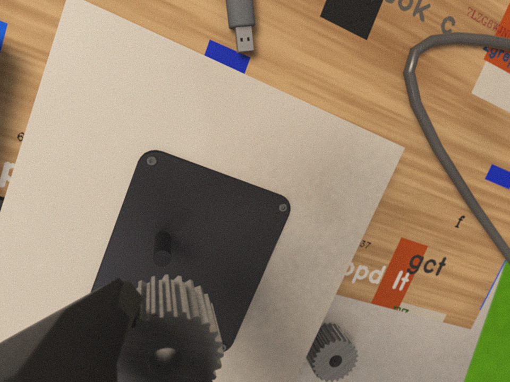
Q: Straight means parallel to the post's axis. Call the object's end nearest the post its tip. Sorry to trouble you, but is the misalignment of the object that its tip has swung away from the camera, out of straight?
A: No

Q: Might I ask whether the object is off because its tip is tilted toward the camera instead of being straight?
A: Yes

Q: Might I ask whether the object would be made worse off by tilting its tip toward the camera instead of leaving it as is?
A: Yes

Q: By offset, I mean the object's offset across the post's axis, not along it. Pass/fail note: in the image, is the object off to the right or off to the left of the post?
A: Off to the right

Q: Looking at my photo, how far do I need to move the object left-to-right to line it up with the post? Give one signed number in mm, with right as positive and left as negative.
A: -0.8 mm

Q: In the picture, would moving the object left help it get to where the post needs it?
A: Yes

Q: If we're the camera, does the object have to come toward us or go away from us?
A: toward us

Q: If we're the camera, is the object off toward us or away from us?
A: away from us

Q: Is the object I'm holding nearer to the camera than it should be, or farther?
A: It's farther than it should be.
